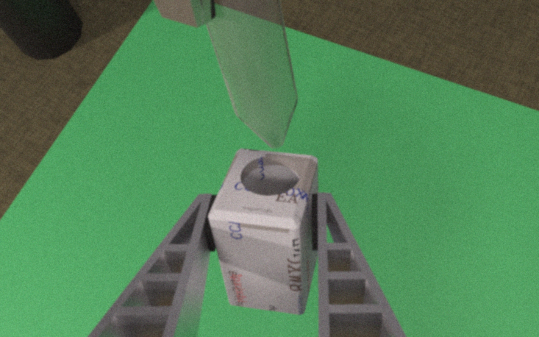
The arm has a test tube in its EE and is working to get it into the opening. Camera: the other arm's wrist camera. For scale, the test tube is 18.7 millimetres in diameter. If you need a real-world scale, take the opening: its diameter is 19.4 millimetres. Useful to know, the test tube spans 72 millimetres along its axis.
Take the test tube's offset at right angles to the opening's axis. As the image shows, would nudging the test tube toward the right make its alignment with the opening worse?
Yes

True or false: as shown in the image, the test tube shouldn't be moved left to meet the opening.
False

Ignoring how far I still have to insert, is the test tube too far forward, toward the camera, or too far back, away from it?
It's too far back.

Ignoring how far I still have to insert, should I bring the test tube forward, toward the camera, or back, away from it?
I should bring it forward.

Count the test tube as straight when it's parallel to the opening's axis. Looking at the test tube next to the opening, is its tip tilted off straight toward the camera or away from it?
Its tip is tilted off away from the camera.

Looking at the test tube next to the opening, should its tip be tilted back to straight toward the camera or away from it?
Its tip should be tilted back toward the camera.

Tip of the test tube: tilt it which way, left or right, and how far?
7° to the left

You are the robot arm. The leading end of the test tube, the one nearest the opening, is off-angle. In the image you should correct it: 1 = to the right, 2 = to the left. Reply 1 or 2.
2

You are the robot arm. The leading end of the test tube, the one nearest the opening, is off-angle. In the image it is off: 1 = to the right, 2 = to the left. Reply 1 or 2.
1
